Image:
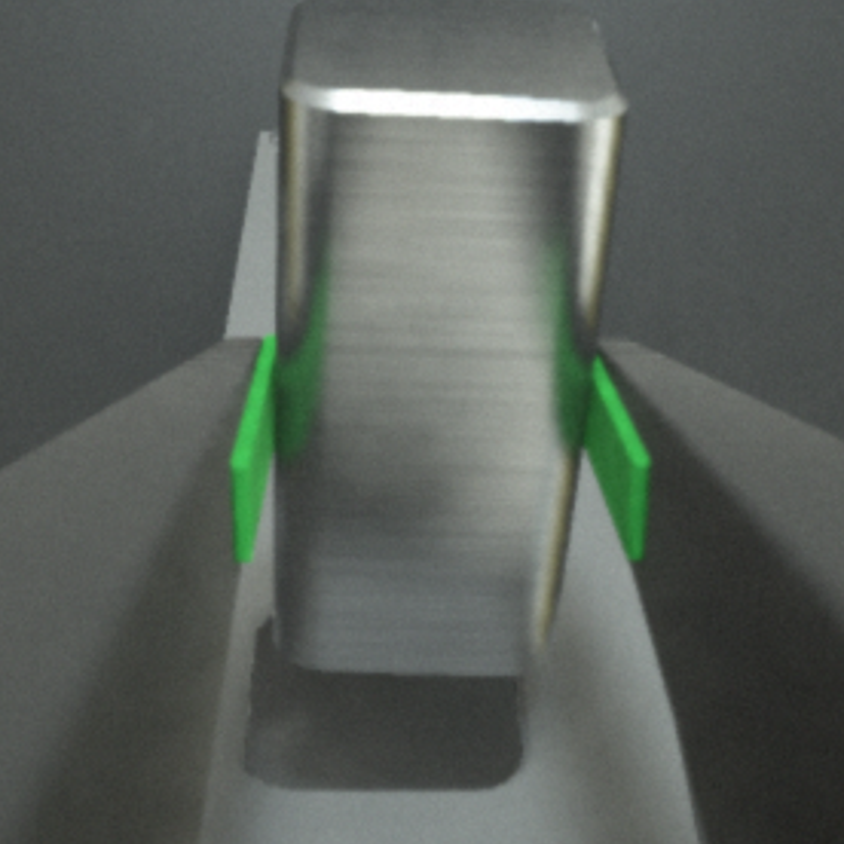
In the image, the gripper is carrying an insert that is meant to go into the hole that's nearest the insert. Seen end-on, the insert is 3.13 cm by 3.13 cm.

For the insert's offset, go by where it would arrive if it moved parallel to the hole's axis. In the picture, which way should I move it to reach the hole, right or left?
left
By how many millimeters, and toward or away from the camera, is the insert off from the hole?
3.6 mm away from the camera.
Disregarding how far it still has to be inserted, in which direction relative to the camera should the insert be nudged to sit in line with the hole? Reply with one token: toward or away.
toward
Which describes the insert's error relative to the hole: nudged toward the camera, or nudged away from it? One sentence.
It's nudged away from the camera.
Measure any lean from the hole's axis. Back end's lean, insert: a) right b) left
a
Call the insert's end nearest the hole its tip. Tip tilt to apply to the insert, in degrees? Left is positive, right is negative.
-2°
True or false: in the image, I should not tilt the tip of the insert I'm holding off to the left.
True
